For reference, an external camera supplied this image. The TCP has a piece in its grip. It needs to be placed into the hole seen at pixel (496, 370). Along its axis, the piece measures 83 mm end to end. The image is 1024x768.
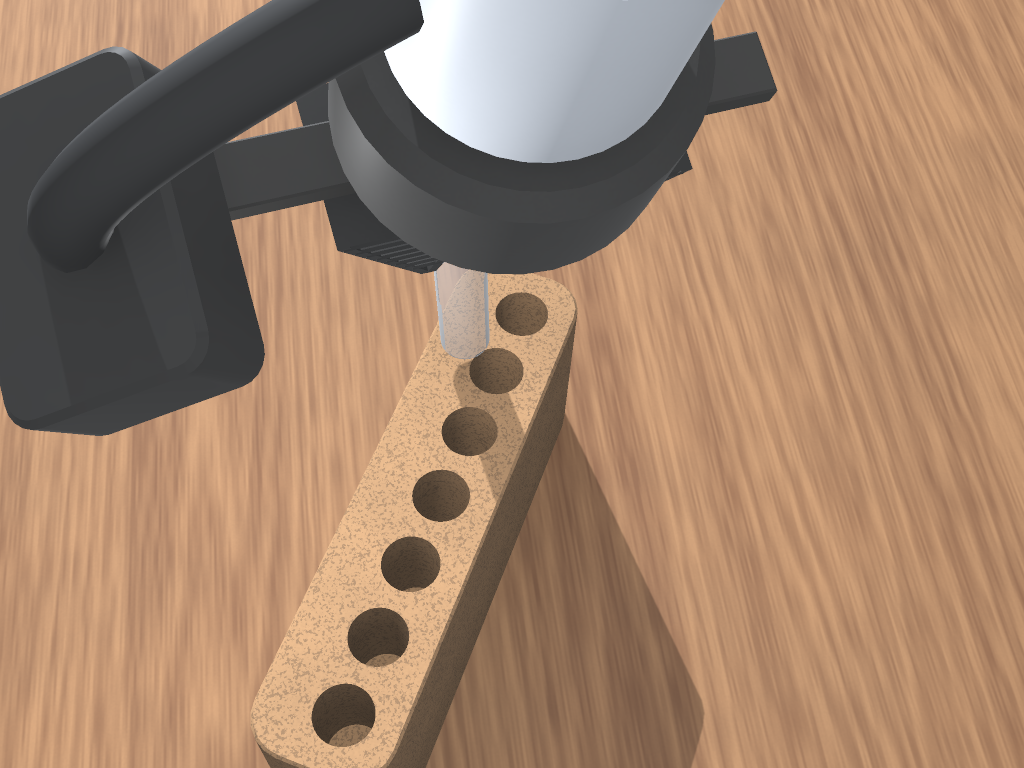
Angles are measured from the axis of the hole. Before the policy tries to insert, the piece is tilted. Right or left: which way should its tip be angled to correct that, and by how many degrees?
Left, 2 degrees
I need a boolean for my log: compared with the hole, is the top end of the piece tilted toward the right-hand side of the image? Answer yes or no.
no
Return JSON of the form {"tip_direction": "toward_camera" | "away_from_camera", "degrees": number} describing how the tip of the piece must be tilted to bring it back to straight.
{"tip_direction": "toward_camera", "degrees": 3}
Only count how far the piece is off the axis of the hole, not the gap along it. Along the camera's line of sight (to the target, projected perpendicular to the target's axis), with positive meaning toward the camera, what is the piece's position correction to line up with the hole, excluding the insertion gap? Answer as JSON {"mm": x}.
{"mm": 7}
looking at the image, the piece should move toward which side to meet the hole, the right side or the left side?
the right side
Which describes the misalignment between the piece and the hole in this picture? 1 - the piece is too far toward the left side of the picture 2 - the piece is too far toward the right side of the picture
1
